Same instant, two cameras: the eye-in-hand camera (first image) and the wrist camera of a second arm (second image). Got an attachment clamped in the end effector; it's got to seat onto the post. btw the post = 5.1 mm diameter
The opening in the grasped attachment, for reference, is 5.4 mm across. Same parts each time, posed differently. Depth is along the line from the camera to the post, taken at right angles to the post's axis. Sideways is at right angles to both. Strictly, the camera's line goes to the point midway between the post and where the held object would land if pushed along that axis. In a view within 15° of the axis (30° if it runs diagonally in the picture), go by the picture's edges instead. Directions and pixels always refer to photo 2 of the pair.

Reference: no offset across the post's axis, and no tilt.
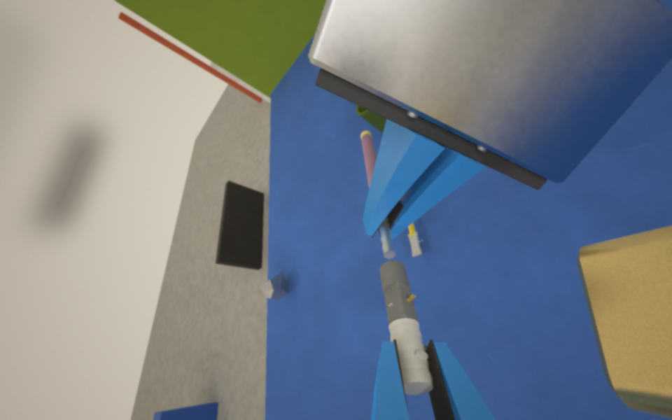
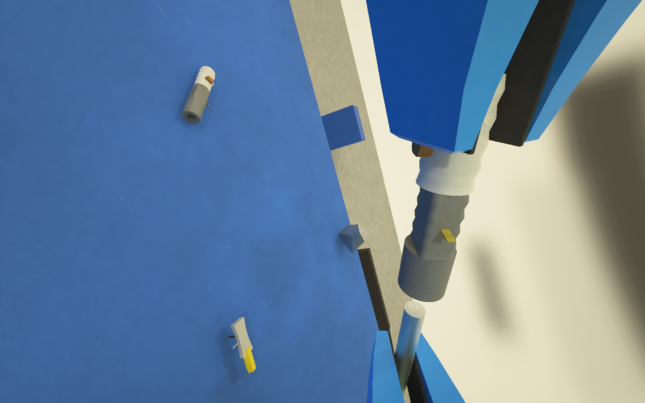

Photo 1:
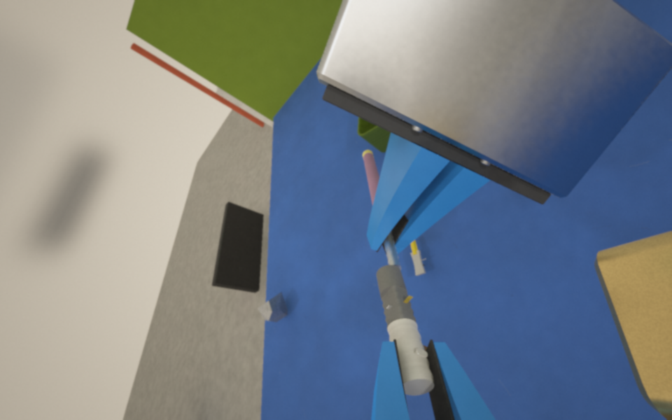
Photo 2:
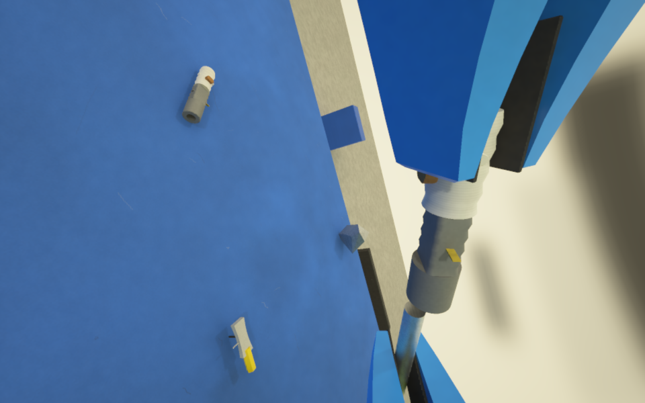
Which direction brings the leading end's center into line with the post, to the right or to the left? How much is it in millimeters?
left, 2.2 mm
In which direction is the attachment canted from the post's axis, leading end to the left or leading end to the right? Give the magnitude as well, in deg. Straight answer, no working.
right, 1 deg
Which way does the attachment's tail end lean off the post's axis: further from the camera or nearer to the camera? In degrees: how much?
nearer, 1 deg
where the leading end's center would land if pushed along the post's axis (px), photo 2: (425, 304)

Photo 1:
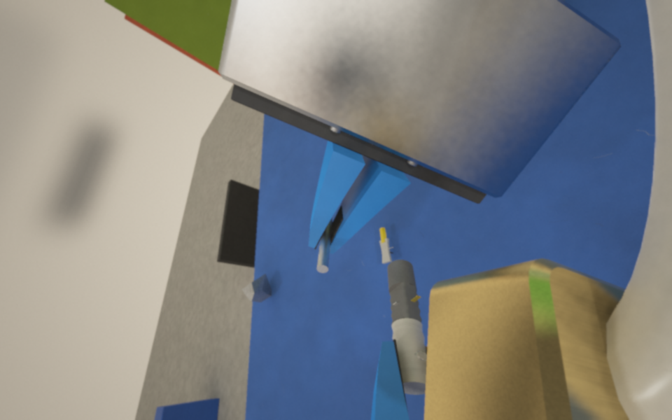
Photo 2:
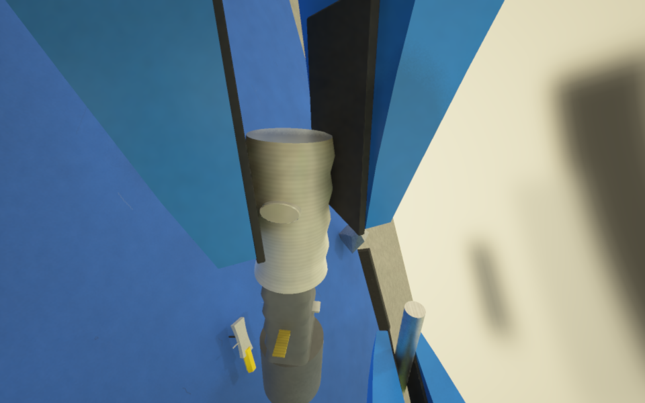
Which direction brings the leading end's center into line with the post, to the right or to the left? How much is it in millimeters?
right, 24.0 mm
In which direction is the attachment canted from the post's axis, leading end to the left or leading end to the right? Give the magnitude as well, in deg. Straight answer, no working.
left, 2 deg
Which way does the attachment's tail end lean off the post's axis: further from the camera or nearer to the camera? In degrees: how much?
further, 3 deg
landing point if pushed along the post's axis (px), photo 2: (293, 383)

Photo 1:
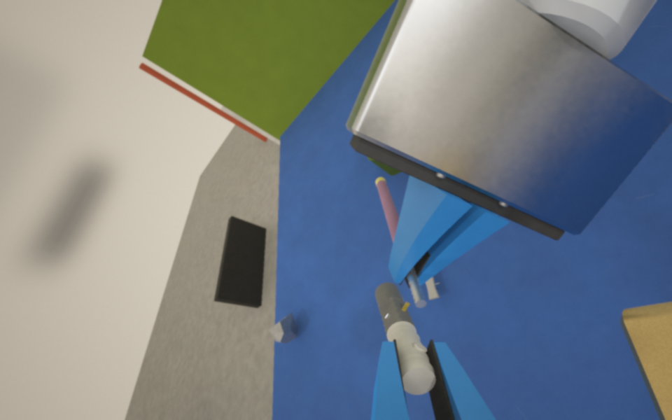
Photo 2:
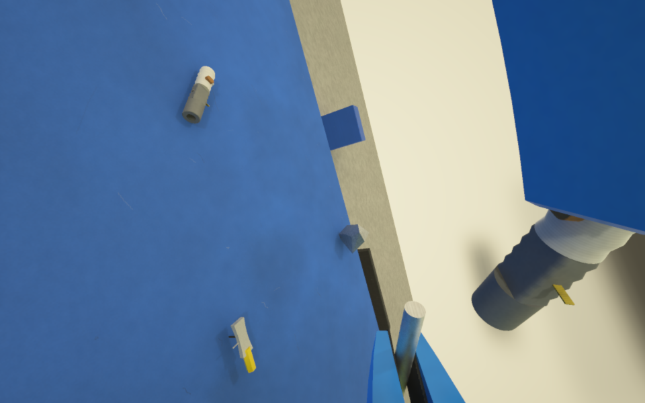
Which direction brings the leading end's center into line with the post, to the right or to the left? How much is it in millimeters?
left, 15.7 mm
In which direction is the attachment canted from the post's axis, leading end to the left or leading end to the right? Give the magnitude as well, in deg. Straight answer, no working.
left, 11 deg
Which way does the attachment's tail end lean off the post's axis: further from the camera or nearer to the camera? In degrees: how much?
nearer, 9 deg
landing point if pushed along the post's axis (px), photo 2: (492, 312)

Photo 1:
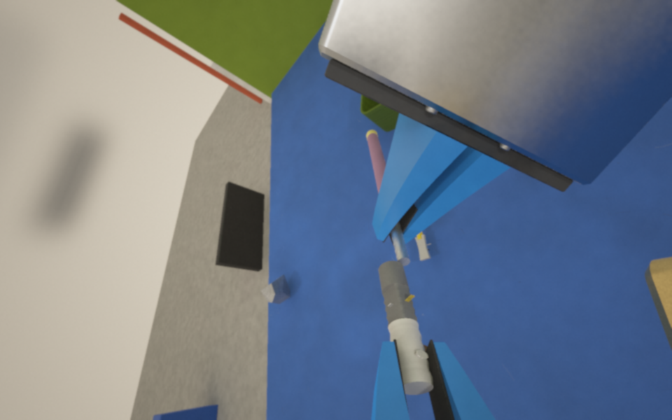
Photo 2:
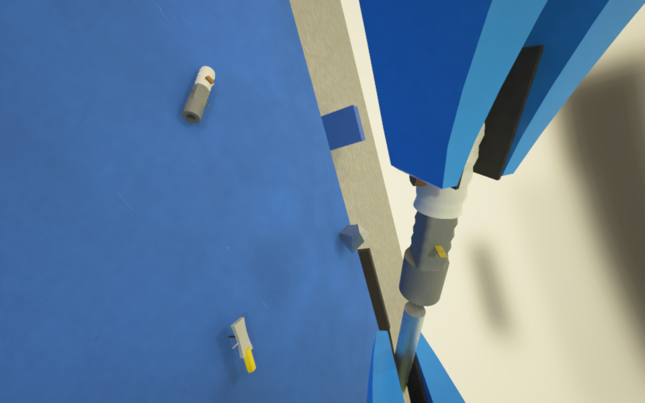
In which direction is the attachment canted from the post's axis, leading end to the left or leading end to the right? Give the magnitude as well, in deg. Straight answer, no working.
right, 1 deg
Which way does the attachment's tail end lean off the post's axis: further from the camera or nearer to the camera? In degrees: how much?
nearer, 1 deg
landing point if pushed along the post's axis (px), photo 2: (418, 291)

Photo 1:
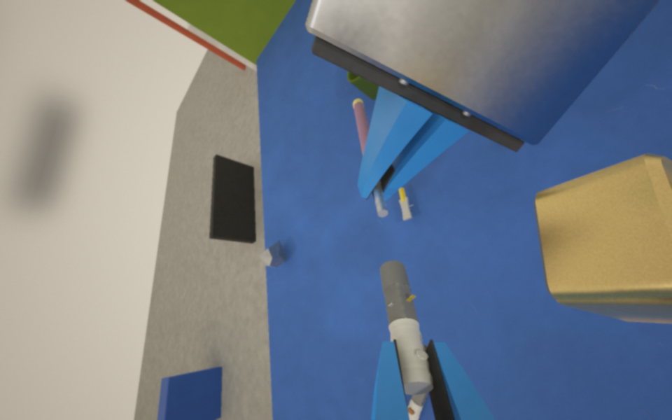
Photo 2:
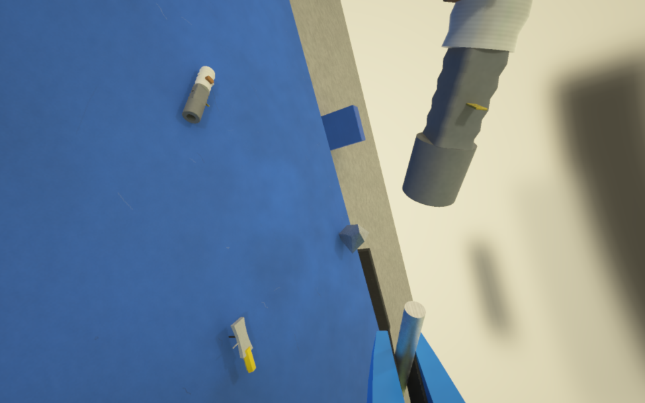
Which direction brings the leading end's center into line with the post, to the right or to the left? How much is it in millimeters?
right, 2.6 mm
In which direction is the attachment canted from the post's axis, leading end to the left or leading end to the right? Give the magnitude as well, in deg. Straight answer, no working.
left, 6 deg
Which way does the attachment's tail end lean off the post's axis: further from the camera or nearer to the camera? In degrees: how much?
nearer, 2 deg
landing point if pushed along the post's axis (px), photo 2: (406, 298)
